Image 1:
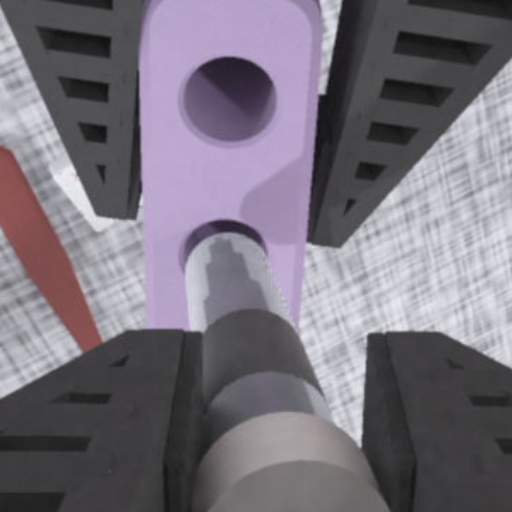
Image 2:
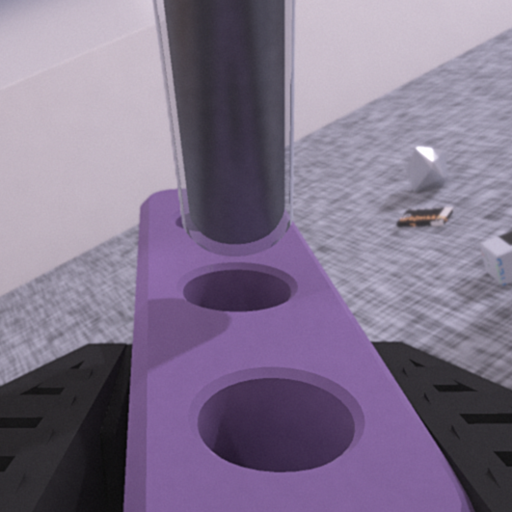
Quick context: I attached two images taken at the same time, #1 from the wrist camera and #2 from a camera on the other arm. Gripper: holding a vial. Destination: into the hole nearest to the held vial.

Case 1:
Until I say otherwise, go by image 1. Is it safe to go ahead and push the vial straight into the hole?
Not yet. Tilt the vial's tail end 5 degrees left and 20 degrees farther from the camera, pivoting on its leading end. Move the vial 3.4 mm farther from the camera. Then push it straight in.

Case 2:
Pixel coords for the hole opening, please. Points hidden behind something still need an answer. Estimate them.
(225, 257)

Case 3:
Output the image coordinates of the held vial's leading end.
(227, 271)

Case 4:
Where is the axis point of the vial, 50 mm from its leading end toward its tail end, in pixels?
(275, 468)

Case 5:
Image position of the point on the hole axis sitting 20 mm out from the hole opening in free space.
(218, 358)

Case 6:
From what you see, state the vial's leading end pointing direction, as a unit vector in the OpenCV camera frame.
[-0.12, -0.22, 0.97]

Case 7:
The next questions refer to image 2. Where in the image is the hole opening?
(237, 284)

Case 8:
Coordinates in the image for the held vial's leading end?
(237, 223)

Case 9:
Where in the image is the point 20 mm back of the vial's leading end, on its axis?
(224, 7)

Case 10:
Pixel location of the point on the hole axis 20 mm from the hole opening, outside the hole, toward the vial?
(238, 83)

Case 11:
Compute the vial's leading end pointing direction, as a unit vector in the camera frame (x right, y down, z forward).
[0.04, 0.74, 0.67]

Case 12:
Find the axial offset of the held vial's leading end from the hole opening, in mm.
7.8 mm

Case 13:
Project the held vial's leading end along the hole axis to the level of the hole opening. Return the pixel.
(237, 299)

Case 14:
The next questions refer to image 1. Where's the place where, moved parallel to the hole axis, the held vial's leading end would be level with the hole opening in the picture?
(229, 236)

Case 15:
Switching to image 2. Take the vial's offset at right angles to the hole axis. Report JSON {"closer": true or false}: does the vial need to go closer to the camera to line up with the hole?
{"closer": false}

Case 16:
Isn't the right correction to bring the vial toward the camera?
No
